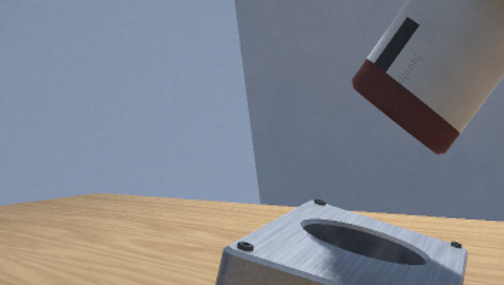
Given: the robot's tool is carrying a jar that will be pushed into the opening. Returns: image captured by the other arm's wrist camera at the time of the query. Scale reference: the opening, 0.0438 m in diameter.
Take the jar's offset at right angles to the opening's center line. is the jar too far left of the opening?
yes
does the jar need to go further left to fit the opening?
no
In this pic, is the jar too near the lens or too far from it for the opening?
Too far
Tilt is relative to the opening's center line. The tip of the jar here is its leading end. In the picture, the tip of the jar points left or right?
left
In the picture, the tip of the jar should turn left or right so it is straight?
right
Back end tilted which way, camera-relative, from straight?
Away from the camera.
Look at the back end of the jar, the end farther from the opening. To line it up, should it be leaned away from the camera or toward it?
Toward it
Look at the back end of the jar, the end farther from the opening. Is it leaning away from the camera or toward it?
Away
